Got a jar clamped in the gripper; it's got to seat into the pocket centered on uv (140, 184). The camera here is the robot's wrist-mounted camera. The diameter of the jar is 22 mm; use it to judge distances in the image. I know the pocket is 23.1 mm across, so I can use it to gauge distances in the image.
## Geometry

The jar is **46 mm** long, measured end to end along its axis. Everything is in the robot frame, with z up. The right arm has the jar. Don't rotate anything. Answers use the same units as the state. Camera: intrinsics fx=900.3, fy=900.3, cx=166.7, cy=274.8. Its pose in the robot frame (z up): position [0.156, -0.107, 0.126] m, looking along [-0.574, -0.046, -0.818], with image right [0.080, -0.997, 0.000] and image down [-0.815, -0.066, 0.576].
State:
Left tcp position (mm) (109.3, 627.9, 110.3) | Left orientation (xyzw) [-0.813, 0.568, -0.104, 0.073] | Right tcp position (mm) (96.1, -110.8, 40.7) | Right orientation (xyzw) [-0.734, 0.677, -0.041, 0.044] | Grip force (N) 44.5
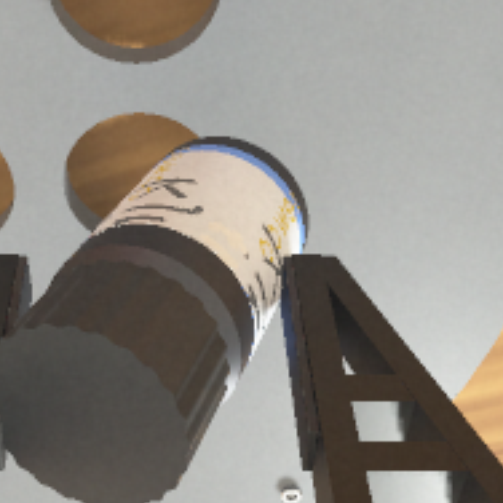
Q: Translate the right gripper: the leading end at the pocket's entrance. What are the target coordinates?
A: (90.6, -98.9, 25.9)
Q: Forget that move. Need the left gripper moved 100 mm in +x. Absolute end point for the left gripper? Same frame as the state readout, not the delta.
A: (209.3, 627.9, 110.3)
